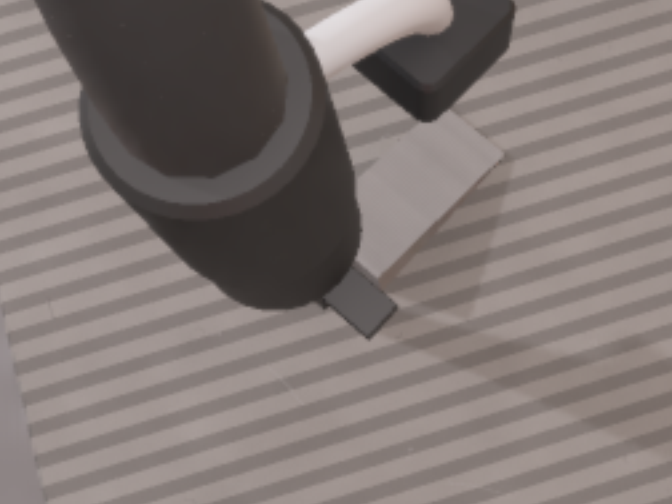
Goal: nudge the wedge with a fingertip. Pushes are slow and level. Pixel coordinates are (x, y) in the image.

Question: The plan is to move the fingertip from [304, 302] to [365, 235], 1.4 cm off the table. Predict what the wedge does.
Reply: It slides along with almost no turn.
